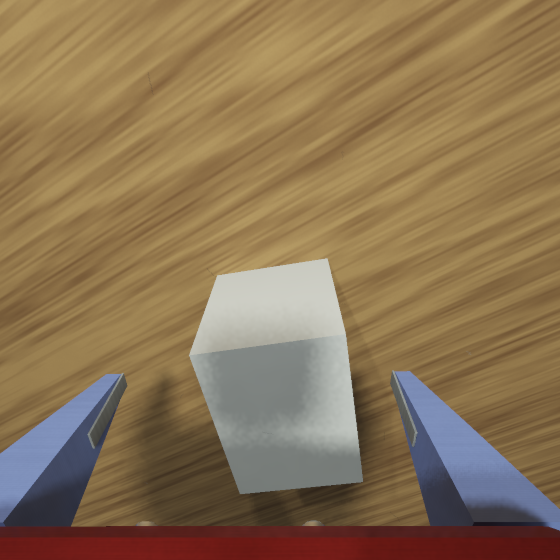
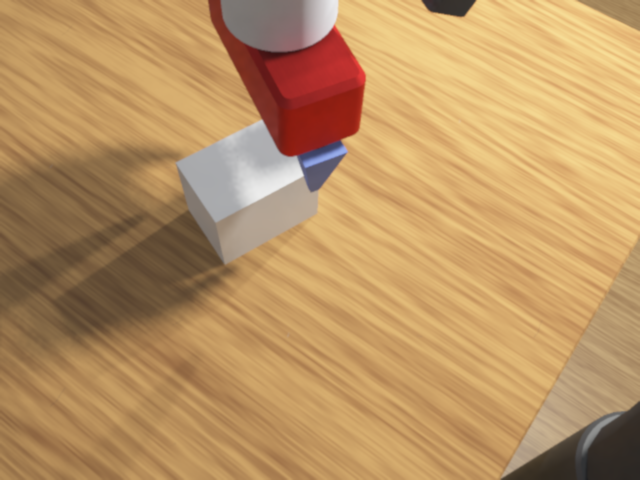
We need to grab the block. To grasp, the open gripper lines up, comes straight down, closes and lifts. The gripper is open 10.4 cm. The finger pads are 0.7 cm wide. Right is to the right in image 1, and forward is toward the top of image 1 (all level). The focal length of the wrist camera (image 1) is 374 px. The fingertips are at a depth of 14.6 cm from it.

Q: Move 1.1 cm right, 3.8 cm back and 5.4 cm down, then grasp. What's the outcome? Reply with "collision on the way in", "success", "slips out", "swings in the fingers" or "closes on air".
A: success

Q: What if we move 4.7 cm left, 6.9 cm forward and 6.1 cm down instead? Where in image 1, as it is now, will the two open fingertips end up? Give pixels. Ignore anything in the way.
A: (44, 168) and (273, 163)

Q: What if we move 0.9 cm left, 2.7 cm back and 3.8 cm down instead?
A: (146, 367) and (347, 365)
